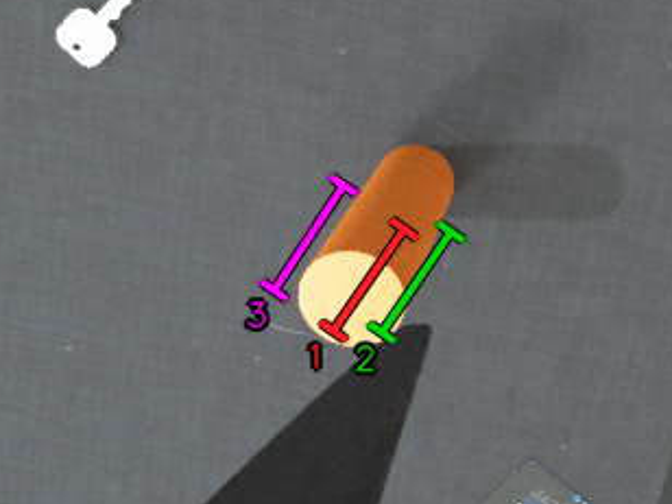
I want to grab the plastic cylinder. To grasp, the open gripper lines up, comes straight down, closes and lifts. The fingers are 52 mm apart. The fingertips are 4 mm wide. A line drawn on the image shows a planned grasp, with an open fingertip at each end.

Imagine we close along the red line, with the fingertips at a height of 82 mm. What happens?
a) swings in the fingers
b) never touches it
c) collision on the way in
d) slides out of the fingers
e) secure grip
e
